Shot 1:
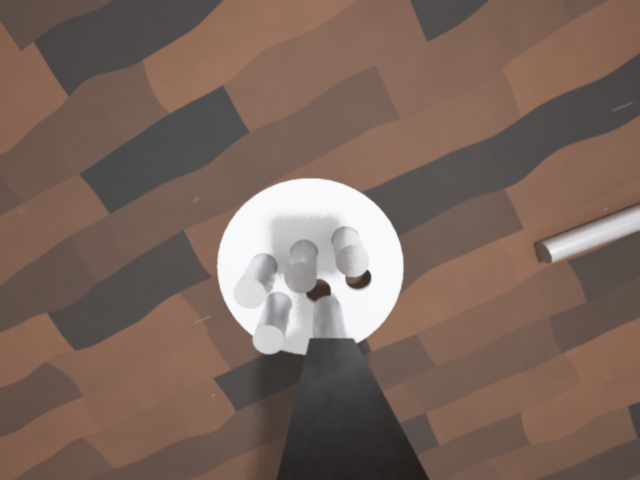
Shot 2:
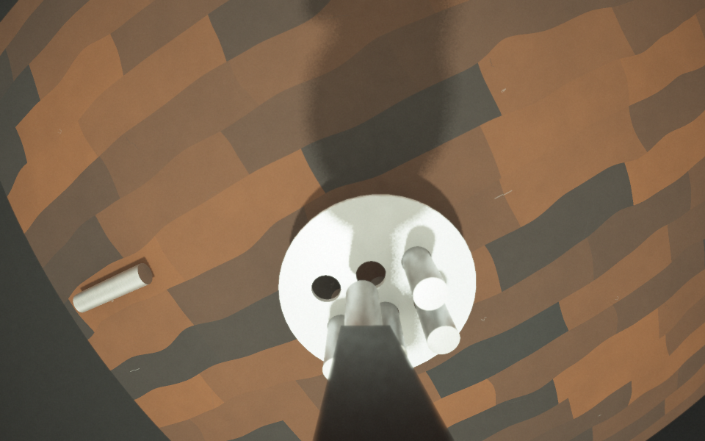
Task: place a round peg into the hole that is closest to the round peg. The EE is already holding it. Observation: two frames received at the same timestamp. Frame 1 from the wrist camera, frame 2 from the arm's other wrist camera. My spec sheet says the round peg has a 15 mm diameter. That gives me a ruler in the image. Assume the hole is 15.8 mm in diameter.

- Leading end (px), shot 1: x=327, y=309
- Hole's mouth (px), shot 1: x=318, y=291
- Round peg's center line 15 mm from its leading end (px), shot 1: x=328, y=323
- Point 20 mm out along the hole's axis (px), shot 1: x=318, y=306
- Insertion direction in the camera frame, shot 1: [0.00, -0.24, 0.97]
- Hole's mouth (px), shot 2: x=371, y=275
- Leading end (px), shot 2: x=362, y=295
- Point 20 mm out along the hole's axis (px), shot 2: x=372, y=291
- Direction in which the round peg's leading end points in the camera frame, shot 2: [0.00, -0.24, 0.97]
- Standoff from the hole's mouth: 24 mm
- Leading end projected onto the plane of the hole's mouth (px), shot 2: x=361, y=275
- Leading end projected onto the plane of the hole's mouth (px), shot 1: x=326, y=291
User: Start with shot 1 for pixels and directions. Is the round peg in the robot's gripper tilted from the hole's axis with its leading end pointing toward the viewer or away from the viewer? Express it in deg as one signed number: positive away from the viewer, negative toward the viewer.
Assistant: 0.0
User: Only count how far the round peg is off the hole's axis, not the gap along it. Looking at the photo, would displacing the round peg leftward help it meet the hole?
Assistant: Yes
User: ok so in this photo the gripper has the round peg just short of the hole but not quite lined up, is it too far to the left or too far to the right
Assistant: too far to the right
